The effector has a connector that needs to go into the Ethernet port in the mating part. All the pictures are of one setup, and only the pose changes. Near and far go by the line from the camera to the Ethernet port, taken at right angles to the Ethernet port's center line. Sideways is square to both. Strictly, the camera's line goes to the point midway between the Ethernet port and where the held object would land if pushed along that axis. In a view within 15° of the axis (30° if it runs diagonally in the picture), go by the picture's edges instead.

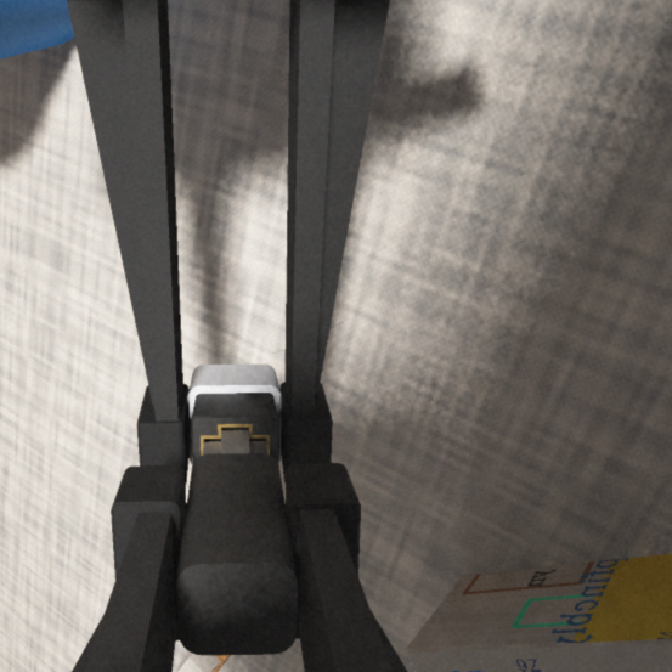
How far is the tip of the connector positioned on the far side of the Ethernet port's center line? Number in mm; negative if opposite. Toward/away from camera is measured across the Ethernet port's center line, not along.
0.0
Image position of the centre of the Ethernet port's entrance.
(235,455)

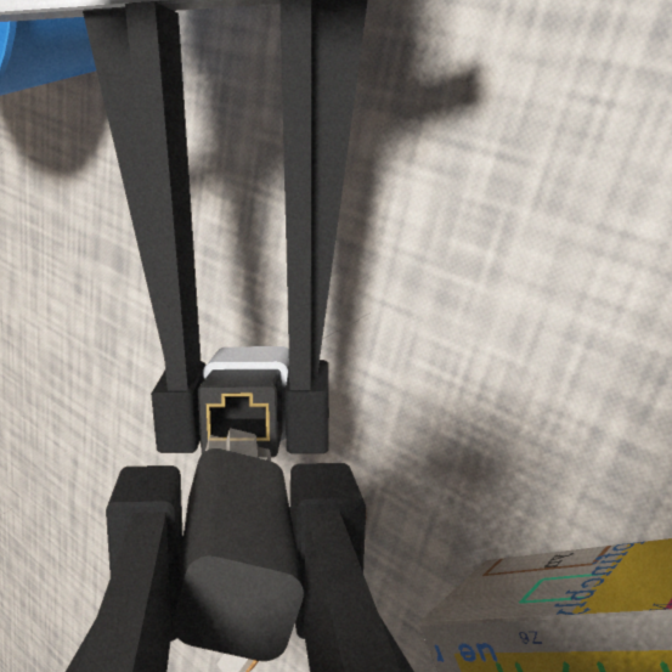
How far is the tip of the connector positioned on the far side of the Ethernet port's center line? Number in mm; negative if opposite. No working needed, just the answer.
1.4
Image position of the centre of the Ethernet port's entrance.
(237,422)
